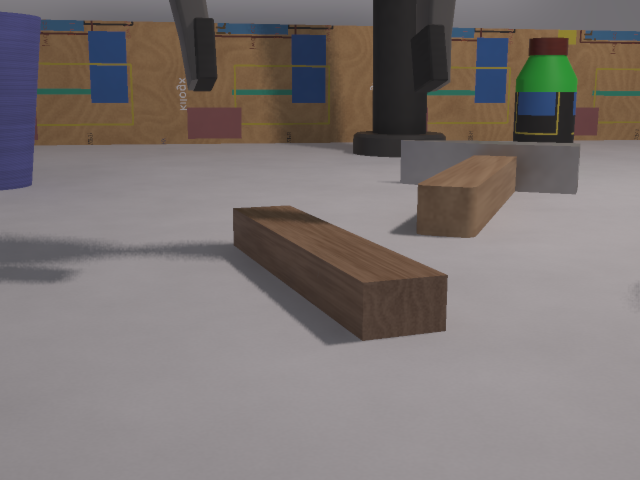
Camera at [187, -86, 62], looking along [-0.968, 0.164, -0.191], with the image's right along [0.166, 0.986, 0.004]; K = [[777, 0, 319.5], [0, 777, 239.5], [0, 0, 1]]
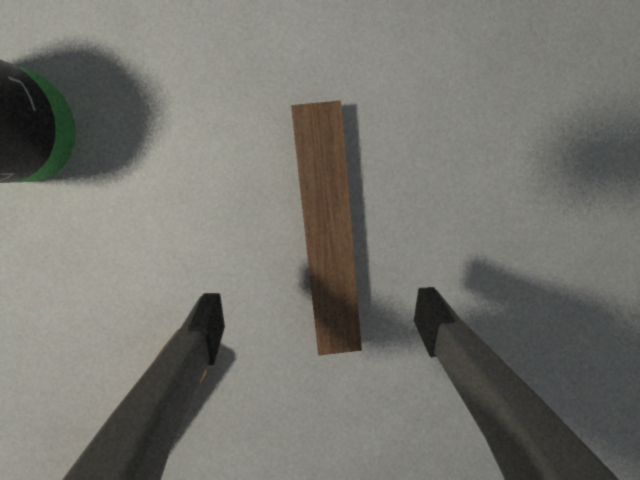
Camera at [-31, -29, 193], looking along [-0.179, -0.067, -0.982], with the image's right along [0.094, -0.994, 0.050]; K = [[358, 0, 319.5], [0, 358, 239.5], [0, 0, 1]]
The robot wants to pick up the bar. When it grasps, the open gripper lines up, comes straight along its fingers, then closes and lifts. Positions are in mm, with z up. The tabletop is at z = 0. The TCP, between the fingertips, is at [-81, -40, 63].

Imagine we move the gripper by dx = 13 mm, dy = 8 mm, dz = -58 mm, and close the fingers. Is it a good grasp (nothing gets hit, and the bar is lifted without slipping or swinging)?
Yes
